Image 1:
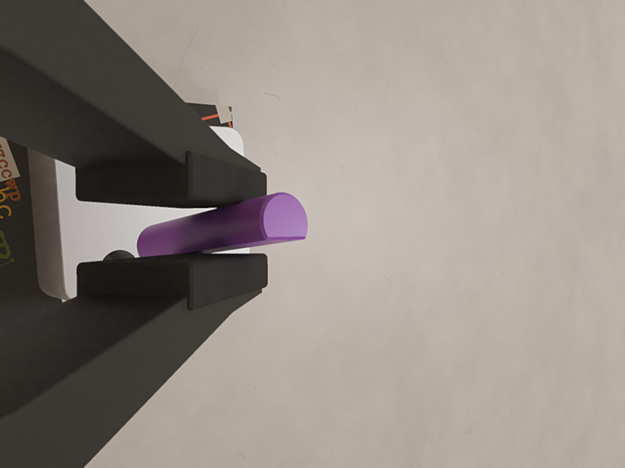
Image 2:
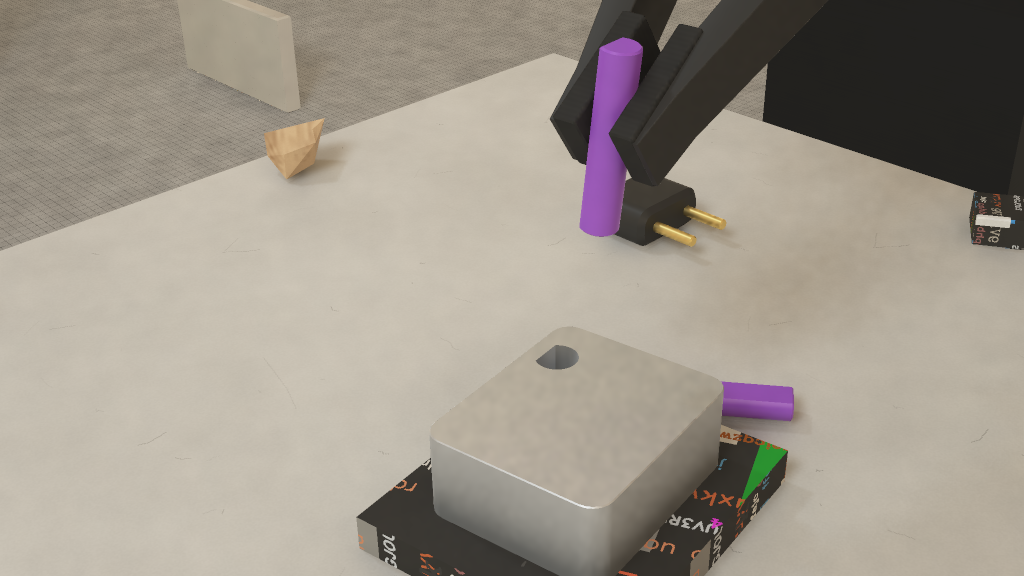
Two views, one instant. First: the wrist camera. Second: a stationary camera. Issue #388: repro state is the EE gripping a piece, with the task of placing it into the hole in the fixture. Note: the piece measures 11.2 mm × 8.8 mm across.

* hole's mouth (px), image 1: (119, 269)
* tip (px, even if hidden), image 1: (157, 246)
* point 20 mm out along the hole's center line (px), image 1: (147, 273)
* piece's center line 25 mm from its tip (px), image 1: (208, 236)
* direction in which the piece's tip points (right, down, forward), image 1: [-0.65, 0.10, 0.75]
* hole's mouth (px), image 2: (556, 357)
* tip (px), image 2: (598, 227)
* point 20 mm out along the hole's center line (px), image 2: (556, 297)
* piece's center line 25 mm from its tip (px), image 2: (608, 144)
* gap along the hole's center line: 41.7 mm
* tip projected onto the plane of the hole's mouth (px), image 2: (595, 355)
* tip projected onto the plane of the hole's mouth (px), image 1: (95, 244)

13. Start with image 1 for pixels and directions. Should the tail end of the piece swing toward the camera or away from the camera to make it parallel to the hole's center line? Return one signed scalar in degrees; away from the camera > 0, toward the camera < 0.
1

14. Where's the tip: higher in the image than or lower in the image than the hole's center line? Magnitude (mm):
7.4 mm higher

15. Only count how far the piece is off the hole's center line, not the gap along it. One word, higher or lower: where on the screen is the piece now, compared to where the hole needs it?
higher

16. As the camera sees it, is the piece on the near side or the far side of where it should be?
the near side

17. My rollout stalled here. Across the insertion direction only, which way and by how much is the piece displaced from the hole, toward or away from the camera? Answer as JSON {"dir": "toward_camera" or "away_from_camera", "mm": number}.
{"dir": "toward_camera", "mm": 8.6}

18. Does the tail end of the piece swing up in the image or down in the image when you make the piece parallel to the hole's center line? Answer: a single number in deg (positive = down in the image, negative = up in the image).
6

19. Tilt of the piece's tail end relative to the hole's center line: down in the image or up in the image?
up

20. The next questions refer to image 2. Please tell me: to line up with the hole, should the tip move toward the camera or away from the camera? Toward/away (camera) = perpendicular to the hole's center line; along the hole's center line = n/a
toward

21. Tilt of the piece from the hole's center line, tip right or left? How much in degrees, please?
5 degrees left
